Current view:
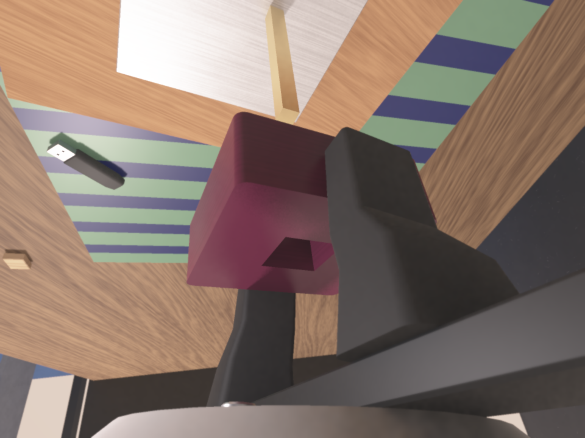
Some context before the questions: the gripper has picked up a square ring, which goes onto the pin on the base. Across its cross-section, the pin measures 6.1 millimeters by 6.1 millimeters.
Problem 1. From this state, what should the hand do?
It's lined up and straight, so push it straight on.

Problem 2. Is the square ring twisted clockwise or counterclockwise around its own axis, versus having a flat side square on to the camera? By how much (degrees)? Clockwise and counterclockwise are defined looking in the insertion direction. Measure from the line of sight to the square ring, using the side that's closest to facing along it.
Clockwise, 29 deg

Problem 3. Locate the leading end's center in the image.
(293, 196)

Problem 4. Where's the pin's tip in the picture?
(287, 117)

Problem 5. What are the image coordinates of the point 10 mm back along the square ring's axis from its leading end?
(297, 226)

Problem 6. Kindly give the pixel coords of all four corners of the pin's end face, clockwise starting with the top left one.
(282, 107), (299, 112), (292, 125), (275, 121)

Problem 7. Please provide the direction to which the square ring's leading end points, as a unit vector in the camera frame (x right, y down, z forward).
[-0.10, -0.84, 0.53]

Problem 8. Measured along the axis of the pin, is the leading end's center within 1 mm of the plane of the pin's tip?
No

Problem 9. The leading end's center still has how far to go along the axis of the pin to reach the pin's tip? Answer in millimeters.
34 mm

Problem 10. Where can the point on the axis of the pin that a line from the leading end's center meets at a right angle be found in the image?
(298, 199)

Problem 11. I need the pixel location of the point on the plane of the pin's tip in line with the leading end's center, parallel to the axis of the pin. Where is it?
(283, 112)

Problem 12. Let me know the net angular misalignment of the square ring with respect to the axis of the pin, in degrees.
0 deg
